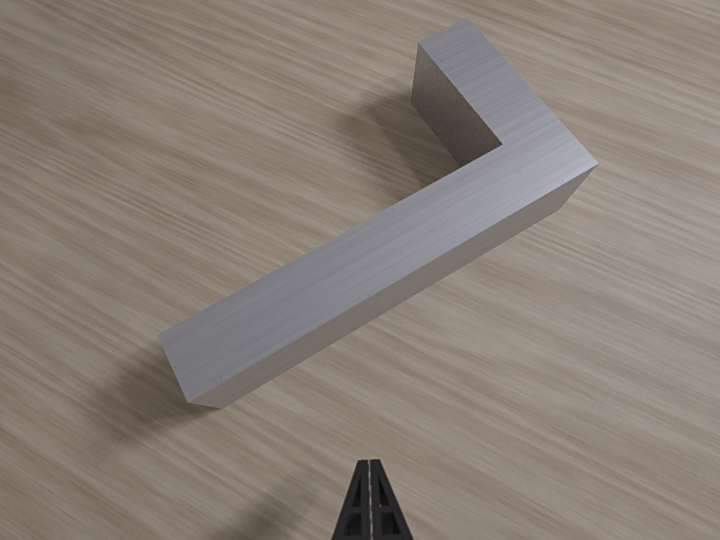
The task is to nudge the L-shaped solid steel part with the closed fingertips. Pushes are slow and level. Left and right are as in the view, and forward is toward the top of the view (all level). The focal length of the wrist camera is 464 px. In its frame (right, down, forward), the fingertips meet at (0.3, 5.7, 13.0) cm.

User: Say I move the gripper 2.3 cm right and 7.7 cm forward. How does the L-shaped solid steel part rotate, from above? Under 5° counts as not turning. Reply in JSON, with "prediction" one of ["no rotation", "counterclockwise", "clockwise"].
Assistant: {"prediction": "no rotation"}

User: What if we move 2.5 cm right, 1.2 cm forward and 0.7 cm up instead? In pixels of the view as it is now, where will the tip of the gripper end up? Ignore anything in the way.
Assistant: (460, 426)

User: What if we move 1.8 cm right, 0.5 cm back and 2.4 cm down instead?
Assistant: (425, 482)

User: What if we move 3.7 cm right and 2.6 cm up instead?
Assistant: (531, 480)

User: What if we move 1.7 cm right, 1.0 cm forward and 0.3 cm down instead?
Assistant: (427, 432)

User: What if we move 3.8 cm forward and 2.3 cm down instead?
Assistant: (368, 350)

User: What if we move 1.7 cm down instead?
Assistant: (369, 467)

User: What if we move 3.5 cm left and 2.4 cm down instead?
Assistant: (264, 466)
